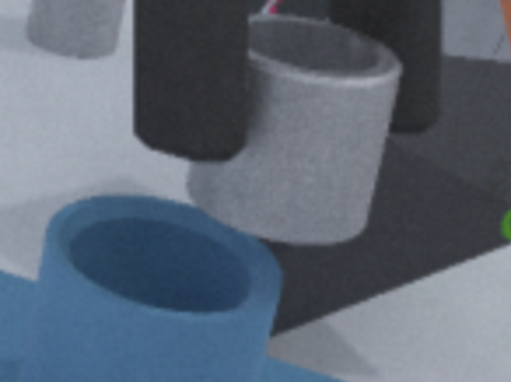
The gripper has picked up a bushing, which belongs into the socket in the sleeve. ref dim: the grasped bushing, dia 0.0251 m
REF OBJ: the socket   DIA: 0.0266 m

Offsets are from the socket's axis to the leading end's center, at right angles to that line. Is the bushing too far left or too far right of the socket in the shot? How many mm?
Right, 14 mm
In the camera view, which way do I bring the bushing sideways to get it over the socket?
To the left
